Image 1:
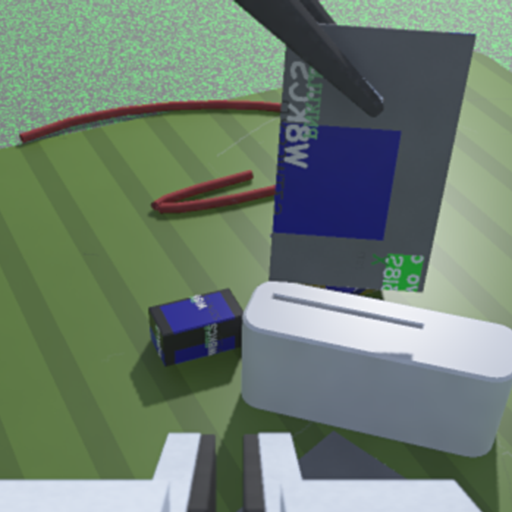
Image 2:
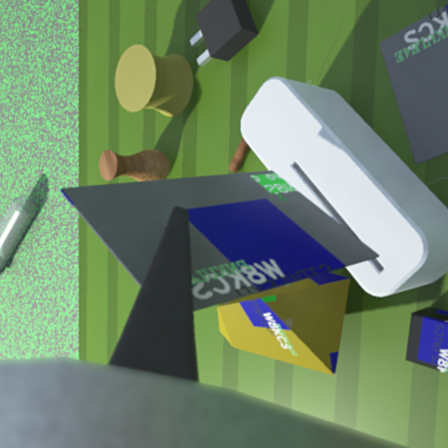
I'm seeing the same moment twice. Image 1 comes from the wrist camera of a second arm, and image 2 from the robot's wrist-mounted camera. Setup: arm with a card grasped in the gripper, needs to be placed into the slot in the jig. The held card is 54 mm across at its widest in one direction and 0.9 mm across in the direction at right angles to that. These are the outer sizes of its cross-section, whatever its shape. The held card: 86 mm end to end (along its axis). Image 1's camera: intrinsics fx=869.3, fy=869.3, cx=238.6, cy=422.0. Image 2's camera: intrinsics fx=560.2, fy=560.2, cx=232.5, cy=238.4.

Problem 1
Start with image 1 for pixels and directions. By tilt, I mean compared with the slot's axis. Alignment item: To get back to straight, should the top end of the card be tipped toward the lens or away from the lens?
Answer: The top end should be tipped 7° toward the lens.
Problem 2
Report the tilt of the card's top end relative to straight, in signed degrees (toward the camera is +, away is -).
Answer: -7°
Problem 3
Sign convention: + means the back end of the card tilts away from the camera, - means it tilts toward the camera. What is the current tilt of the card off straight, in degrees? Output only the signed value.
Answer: +7
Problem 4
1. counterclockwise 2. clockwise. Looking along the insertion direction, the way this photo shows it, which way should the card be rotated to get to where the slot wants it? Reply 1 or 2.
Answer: 2
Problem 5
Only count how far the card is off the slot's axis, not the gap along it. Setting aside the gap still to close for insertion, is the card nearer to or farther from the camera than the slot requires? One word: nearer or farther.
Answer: nearer
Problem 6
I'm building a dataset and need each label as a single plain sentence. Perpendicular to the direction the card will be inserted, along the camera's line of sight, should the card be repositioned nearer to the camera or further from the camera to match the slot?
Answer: It should be repositioned further from the camera.
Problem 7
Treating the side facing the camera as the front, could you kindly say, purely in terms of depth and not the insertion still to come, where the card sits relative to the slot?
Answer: In front of it
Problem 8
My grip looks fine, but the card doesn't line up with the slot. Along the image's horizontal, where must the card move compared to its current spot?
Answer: To the right of it.
